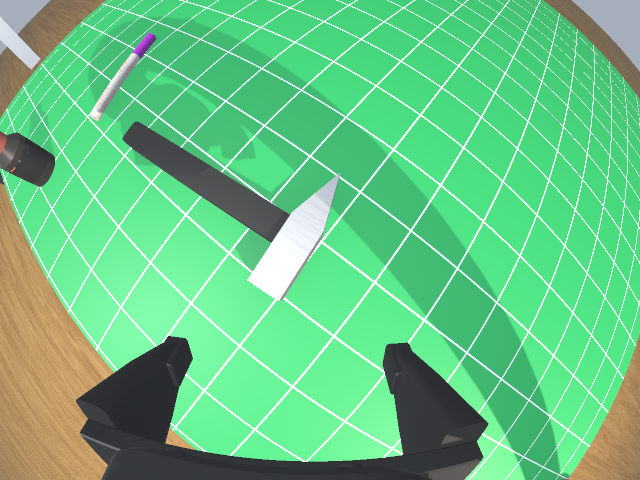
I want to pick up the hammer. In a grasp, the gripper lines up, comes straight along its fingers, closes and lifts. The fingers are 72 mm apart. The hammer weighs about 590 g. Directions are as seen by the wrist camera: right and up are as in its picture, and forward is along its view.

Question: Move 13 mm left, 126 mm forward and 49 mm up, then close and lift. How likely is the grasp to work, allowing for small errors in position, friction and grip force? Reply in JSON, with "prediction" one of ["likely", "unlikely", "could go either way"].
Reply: {"prediction": "unlikely"}

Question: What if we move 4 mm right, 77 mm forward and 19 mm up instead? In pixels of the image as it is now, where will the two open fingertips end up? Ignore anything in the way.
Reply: (247, 275) and (364, 276)

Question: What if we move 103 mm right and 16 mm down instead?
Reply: (455, 382) and (570, 354)

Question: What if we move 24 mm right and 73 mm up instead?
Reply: (249, 149) and (446, 157)

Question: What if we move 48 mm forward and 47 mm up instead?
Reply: (226, 228) and (365, 229)

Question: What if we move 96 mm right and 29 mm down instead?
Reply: (435, 412) and (556, 381)

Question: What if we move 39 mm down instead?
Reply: (204, 429) and (376, 436)

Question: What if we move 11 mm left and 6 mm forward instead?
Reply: (174, 341) and (353, 350)

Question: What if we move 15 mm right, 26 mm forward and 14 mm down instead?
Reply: (246, 360) and (401, 359)
